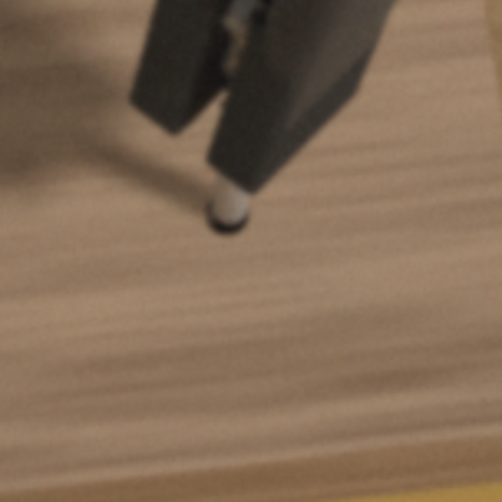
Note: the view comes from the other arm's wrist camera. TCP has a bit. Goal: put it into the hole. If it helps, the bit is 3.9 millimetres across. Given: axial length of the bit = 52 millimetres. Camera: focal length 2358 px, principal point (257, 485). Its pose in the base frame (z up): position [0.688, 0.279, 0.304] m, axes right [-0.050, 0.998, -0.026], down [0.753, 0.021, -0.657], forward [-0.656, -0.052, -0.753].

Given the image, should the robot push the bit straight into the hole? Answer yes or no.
Yes. It's lined up and straight, so guide it straight in.

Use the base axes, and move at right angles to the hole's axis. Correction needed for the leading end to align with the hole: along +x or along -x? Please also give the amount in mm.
0.4 mm +x

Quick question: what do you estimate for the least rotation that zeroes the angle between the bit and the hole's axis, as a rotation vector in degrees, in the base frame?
[0, 0, 0]

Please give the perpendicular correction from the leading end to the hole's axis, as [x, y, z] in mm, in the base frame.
[0.4, -0.3, -0.2]

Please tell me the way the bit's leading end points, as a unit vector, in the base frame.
[-0.45, -0.08, -0.89]
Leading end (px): (229, 208)
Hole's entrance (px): (226, 214)
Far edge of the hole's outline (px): (228, 193)
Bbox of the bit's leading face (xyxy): [212, 191, 247, 224]
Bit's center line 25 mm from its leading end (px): (236, 119)
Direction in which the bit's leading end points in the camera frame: [-0.04, 0.25, 0.97]
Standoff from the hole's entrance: 1.1 mm
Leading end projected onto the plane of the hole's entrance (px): (229, 211)
